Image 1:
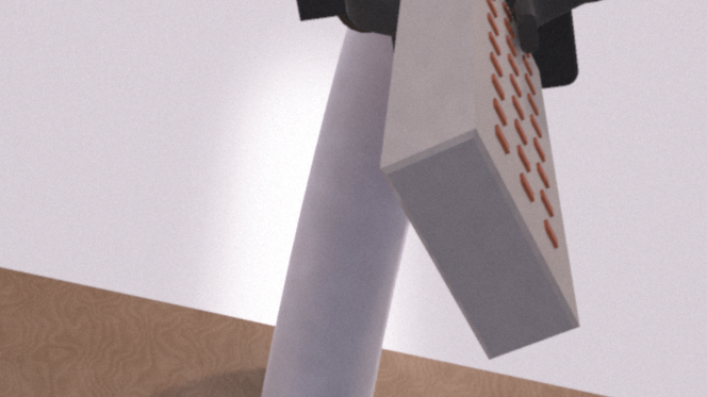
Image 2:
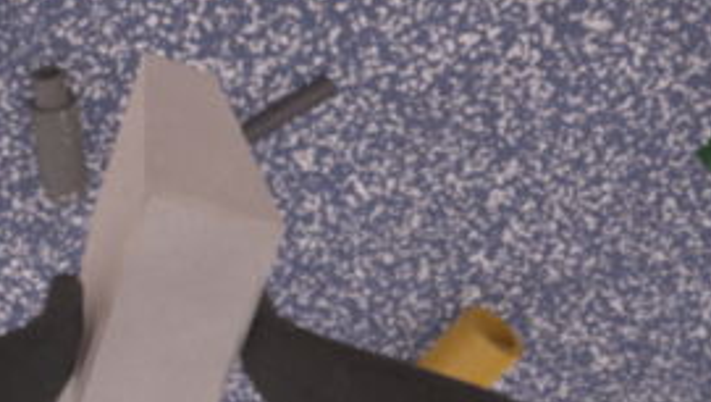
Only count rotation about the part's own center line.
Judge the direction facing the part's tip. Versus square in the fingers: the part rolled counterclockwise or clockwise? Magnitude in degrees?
18° counterclockwise
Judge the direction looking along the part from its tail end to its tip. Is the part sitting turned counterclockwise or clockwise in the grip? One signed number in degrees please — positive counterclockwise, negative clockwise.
-18
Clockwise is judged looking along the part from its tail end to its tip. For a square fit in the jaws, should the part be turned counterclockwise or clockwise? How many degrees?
18° counterclockwise
